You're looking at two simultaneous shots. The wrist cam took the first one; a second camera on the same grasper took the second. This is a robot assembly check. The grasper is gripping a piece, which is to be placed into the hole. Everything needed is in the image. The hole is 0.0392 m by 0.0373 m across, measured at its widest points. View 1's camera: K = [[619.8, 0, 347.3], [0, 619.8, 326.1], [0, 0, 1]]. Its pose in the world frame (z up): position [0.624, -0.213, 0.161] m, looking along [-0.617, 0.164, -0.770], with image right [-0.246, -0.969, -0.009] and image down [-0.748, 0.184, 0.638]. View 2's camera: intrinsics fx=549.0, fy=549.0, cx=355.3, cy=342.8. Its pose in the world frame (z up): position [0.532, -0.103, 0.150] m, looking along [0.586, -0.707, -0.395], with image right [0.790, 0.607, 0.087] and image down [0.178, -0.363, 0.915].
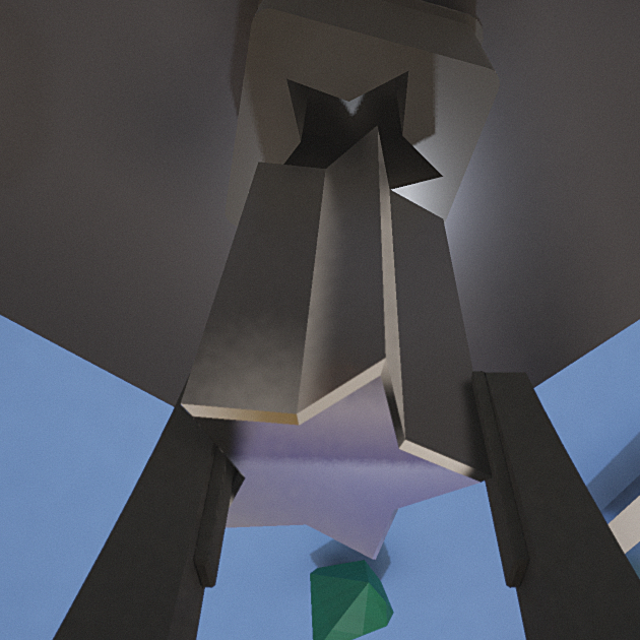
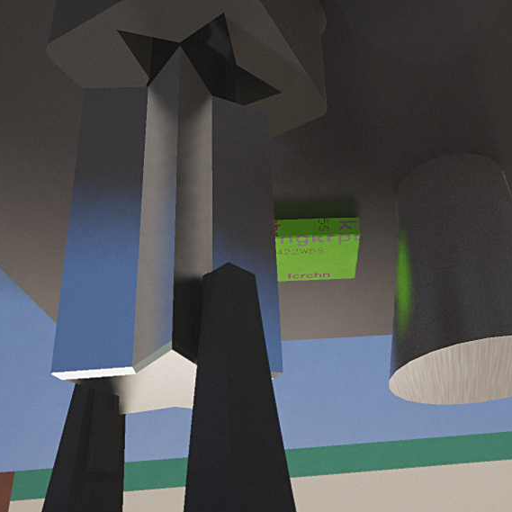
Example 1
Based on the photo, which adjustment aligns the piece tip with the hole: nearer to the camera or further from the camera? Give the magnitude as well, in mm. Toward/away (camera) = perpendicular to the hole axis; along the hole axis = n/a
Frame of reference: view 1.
5.3 mm nearer
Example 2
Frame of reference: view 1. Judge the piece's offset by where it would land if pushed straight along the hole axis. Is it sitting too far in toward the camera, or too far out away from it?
Too far out away from it
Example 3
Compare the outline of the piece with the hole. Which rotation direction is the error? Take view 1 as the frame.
Counterclockwise
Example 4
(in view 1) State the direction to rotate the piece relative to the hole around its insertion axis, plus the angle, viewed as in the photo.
clockwise, 14°
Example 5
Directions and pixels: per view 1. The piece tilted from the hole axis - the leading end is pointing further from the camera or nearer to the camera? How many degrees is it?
1° further
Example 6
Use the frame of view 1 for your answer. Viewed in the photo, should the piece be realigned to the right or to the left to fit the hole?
Right
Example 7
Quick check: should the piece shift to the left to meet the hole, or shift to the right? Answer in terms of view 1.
It should shift to the right.
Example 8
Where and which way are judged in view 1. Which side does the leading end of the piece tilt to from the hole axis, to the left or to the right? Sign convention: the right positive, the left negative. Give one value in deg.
+1
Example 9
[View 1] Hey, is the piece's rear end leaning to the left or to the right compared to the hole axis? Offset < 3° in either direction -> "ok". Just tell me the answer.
ok
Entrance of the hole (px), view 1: (352, 154)
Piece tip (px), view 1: (343, 215)
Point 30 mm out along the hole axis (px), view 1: (351, 225)
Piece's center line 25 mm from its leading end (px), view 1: (339, 288)
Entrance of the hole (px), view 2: (198, 83)
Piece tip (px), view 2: (180, 119)
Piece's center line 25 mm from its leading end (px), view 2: (178, 210)
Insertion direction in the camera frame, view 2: [-0.09, -0.91, 0.40]
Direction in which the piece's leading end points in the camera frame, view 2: [-0.11, -0.91, 0.39]
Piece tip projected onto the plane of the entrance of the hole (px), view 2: (183, 65)
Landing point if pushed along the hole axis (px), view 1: (344, 177)
